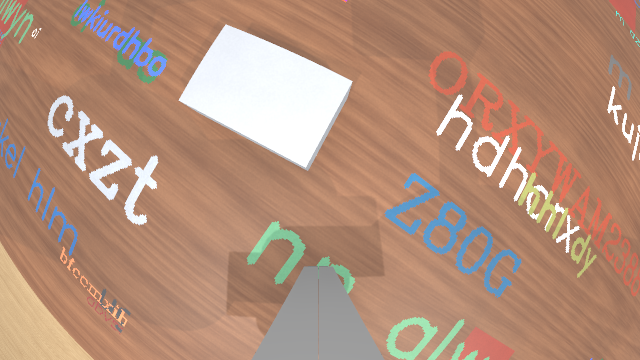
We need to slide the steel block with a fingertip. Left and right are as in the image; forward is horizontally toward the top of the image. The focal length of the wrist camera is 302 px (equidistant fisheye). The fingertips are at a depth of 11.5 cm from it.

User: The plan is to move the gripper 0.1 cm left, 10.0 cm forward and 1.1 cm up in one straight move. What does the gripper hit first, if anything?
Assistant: The steel block

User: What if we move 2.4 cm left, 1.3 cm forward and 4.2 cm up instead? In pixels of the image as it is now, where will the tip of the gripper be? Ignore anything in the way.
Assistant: [227, 270]

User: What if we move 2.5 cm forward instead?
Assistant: [318, 211]

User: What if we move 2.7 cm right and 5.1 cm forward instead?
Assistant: [385, 146]
